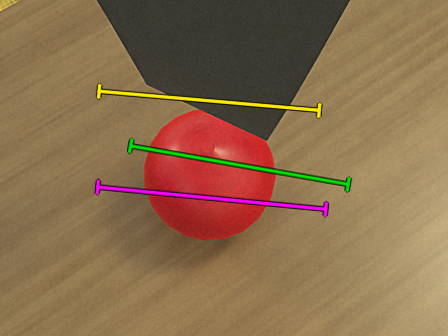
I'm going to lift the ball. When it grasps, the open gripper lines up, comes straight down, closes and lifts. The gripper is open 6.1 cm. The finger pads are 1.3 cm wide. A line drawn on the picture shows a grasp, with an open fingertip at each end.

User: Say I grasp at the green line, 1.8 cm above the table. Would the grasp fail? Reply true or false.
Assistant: false
